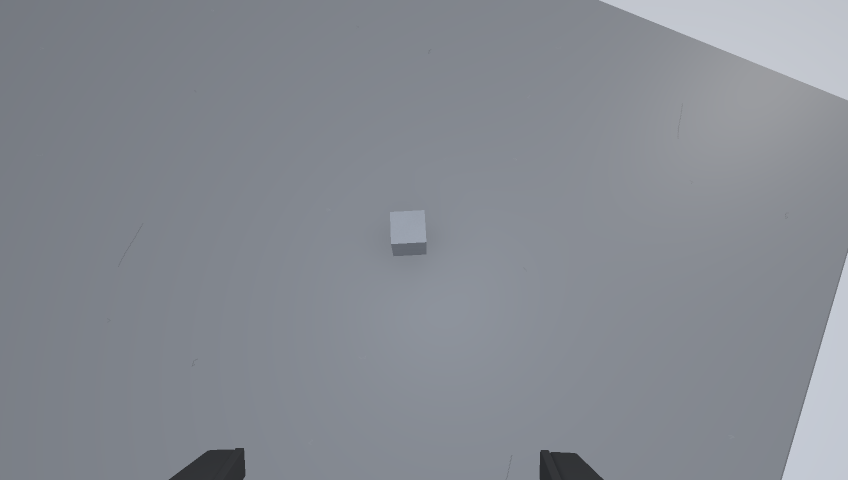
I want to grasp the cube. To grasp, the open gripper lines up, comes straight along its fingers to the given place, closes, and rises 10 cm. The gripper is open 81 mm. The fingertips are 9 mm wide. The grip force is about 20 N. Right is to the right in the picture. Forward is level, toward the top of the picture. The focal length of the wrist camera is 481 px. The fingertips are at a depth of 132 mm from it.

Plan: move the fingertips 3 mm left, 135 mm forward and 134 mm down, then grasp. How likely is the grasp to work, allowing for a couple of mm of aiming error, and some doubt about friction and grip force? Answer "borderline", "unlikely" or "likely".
likely

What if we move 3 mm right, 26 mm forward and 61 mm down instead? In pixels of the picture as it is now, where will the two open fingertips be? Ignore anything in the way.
(314, 384) and (510, 385)

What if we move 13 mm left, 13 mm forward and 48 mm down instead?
(259, 417) and (473, 419)

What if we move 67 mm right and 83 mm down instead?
(466, 451) and (653, 452)
